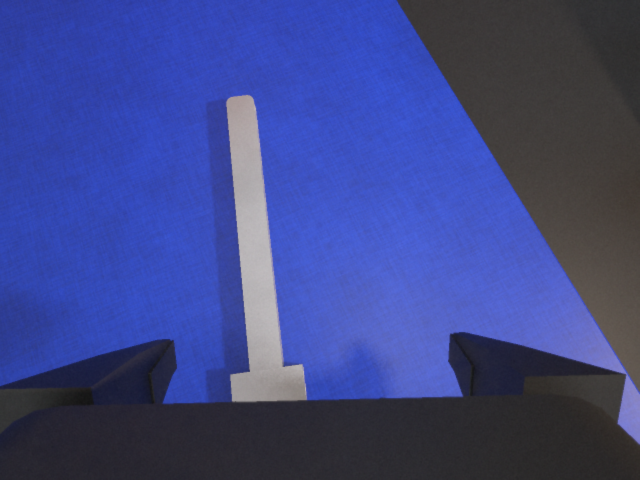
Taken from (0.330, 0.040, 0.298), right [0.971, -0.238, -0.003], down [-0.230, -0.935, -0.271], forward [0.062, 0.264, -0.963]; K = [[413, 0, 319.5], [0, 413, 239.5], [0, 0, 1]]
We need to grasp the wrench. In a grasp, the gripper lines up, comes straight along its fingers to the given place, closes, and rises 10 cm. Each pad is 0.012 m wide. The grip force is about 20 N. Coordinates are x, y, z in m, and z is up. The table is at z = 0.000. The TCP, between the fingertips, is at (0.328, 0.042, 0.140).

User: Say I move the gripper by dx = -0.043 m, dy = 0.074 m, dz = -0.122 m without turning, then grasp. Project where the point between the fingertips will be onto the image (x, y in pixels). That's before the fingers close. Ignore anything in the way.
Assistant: (230, 261)

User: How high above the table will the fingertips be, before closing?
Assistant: 0.018 m

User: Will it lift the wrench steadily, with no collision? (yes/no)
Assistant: no

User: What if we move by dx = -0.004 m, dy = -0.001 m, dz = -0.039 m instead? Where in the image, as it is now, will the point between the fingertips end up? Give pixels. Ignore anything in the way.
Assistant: (306, 354)

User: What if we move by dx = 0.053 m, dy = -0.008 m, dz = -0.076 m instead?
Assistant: (412, 342)

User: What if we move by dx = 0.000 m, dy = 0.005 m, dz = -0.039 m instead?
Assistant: (311, 340)
